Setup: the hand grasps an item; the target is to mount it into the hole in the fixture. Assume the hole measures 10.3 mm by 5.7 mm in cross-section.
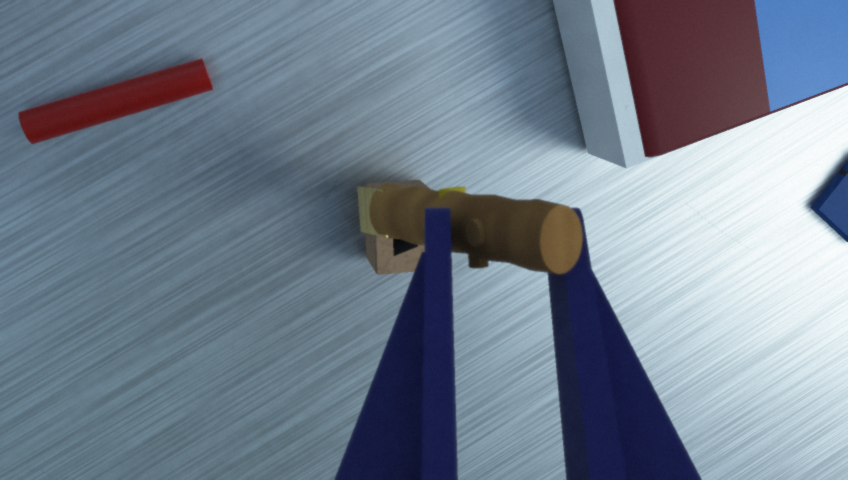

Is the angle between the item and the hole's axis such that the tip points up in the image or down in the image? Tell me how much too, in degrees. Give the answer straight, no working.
Down, 7°
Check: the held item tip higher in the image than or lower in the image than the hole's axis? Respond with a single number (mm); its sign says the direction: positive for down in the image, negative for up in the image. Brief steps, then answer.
Tip at x=369, y=207, hole at x=405, y=233
Gap along the axis ≈ 3.6 mm
Pushed straight in, it lands at x=366, y=203
Its miss has a component of 32.0 px up in the image
Scale that way ≈ 4.41 px/mm
Offset = 32.0 / 4.41 = 7.3 mm
Answer: -7.3
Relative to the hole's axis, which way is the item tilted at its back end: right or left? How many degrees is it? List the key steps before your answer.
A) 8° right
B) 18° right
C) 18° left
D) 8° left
Tip at x=369, y=207
50 mm back along its center line: x=516, y=232
If it were straight, that would be at x=429, y=283
The difference has a component of 92.5 px right
At about 6.09 px/mm, that's 92.5 / 6.09 = 15.2 mm
Its back end leans asin(15.2 / 50) = 18° that way, so its tip points left
Answer: B
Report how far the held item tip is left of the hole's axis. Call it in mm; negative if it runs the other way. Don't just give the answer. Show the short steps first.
Tip at x=369, y=207, hole at x=405, y=233
Gap along the axis ≈ 3.6 mm
Pushed straight in, it lands at x=366, y=203
Its miss has a component of 38.9 px left
Scale that way ≈ 4.47 px/mm
Offset = 38.9 / 4.47 = 8.7 mm
Answer: +8.7
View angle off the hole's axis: 20°
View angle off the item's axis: 28°
